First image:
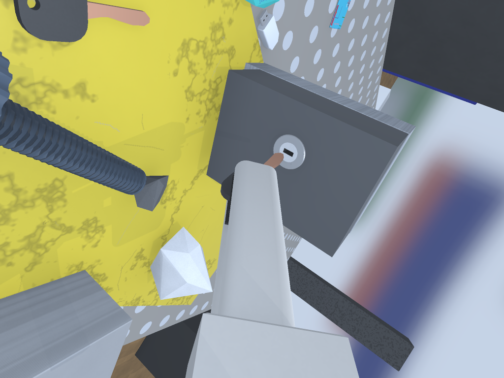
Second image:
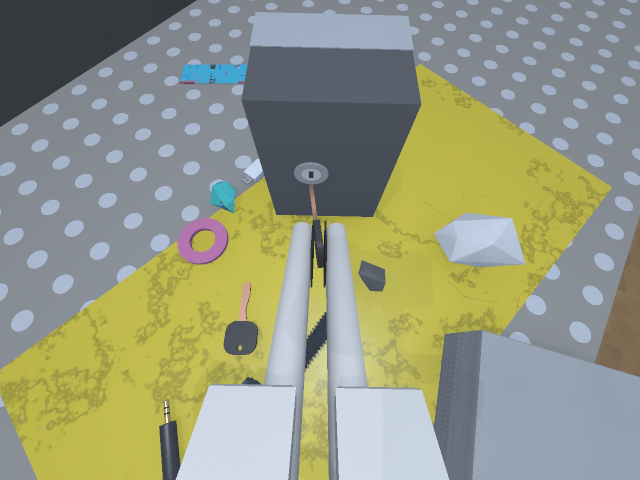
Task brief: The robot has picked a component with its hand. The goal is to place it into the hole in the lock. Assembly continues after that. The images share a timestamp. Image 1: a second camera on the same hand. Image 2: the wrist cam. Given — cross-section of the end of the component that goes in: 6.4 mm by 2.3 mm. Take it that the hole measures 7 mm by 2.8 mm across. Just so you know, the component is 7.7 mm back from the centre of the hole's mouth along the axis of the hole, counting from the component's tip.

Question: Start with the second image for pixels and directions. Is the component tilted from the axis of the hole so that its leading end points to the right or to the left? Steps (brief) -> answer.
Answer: Leading end at (310, 185)
50 mm back along its center line: (320, 257)
If it were straight, that would be at (307, 262)
The difference has a component of 12.0 px to the right
At about 1.85 px/mm, that's 12.0 / 1.85 = 6.5 mm
Its tail end leans asin(6.5 / 50) = 7° that way, so its leading end points to the left
So: left
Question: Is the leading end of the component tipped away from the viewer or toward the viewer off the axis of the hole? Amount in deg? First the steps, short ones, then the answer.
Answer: Leading end at (310, 185)
50 mm back along its center line: (320, 257)
If it were straight, that would be at (307, 262)
The difference has a component of 4.1 px toward the viewer
At about 0.56 px/mm, that's 4.1 / 0.56 = 7.3 mm
Its tail end leans asin(7.3 / 50) = 8° that way, so its leading end points away from the viewer
So: 8 deg away
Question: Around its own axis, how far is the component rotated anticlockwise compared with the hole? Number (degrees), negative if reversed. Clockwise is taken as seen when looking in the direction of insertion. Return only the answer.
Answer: 0
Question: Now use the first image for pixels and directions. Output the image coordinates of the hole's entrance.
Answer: (288, 152)
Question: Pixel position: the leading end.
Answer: (281, 154)
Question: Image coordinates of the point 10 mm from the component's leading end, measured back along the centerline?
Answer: (274, 162)
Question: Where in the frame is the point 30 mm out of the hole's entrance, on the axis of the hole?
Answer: (262, 164)
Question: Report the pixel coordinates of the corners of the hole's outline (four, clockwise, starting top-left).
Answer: (284, 147), (293, 153), (292, 157), (282, 151)
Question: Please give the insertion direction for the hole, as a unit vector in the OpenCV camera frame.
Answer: [0.56, -0.32, 0.76]
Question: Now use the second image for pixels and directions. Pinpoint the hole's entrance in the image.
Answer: (311, 174)
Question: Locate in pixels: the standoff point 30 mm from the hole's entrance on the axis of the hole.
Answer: (309, 217)
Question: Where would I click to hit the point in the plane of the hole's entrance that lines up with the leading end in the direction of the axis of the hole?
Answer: (311, 175)
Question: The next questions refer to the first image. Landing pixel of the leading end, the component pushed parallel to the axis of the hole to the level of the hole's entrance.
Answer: (287, 152)
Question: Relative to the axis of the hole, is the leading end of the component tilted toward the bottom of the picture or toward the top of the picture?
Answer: up
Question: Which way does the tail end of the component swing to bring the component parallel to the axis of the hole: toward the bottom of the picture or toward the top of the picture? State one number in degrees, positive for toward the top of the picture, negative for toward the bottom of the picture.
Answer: +11
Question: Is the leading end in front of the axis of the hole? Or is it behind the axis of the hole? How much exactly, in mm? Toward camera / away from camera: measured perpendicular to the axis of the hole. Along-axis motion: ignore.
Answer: 0.5 mm behind
